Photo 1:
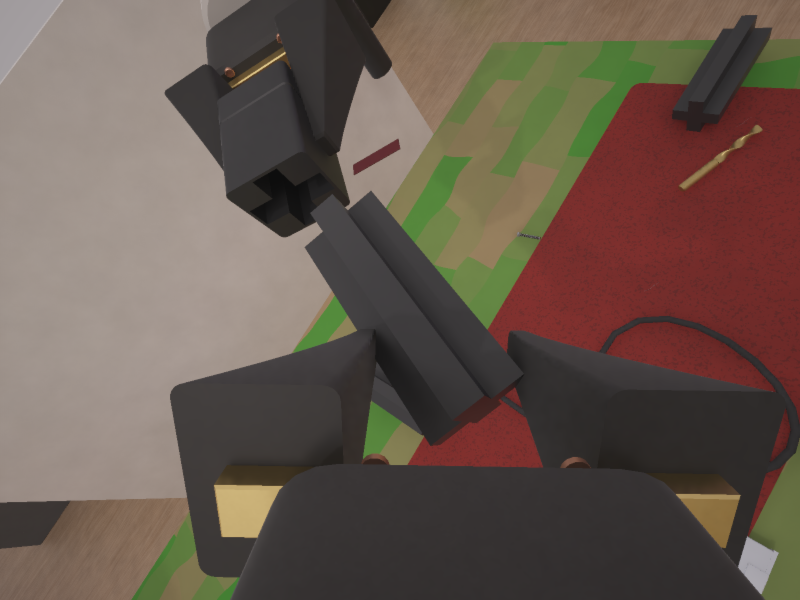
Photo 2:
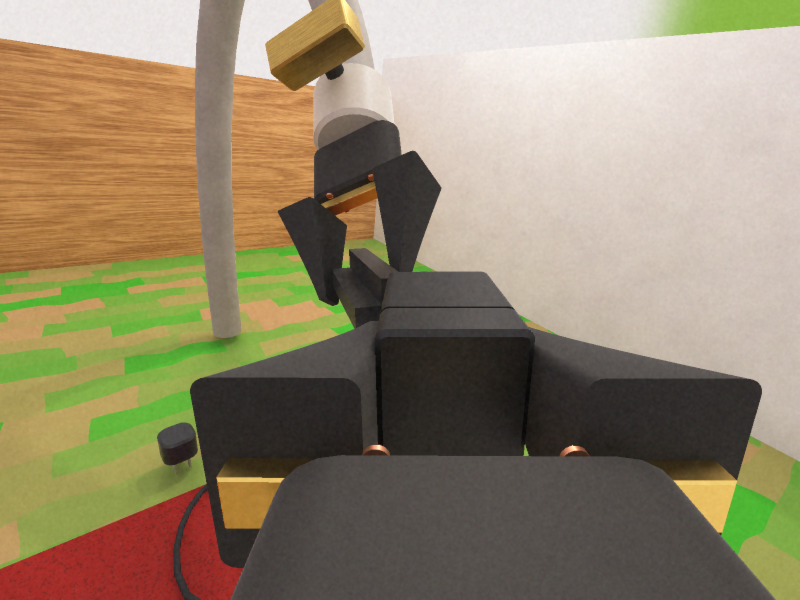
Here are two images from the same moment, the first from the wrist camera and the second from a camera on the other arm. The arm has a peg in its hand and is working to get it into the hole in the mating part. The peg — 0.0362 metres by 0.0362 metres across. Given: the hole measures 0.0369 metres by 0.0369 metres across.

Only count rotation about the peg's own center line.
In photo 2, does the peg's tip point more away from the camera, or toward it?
toward
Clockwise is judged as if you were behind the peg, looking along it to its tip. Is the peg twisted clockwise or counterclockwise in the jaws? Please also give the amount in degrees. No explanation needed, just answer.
24° counterclockwise
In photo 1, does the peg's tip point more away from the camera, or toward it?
away
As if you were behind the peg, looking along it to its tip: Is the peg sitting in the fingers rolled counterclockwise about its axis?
yes
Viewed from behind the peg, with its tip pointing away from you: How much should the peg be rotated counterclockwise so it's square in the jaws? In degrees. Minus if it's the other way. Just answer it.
-24
